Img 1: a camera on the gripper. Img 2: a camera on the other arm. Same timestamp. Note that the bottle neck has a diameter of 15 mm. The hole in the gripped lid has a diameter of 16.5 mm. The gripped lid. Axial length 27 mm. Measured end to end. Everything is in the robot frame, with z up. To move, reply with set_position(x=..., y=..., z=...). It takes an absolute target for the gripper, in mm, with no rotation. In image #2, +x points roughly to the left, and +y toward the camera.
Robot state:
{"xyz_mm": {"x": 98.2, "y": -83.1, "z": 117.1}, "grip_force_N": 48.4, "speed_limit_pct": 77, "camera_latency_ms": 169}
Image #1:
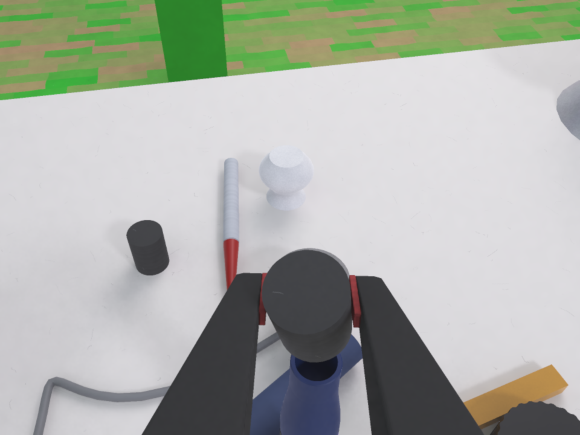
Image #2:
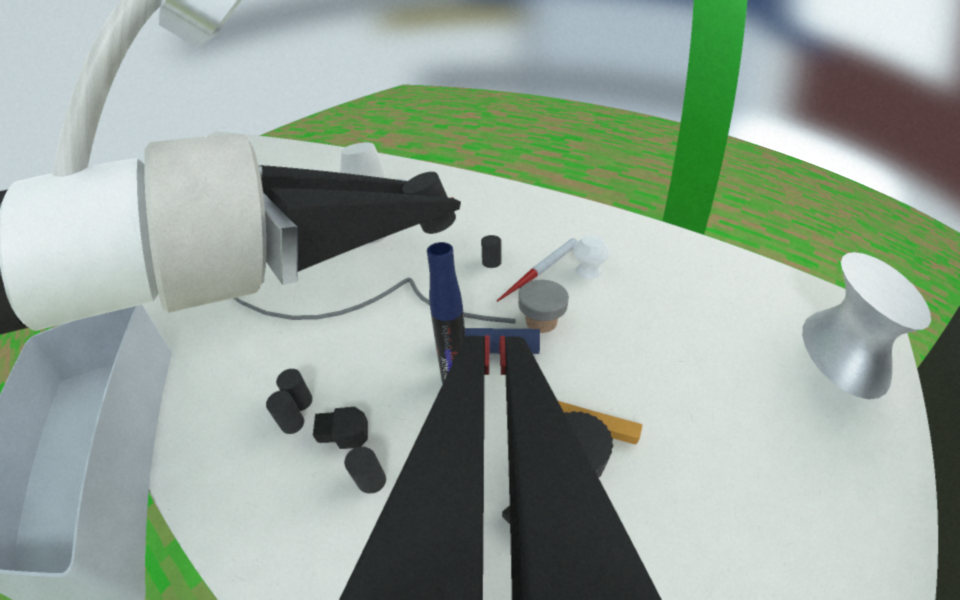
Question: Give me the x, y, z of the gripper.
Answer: {"x": 98.2, "y": -83.1, "z": 117.1}
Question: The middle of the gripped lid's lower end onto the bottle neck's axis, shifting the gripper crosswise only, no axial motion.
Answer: set_position(x=99.2, y=-80.8, z=117.1)
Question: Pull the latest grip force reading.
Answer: 48.4 N
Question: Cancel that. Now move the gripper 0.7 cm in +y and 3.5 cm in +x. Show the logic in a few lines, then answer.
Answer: Now at {"x": 98.2, "y": -83.1, "z": 117.1}
Move by {"x": 35.0, "y": 7.0, "z": 0.0}
x: 98.2 + 35.0 = 133.2
y: -83.1 + 7.0 = -76.1
z: 117.1 + 0.0 = 117.1
Final answer: set_position(x=133.2, y=-76.1, z=117.1)
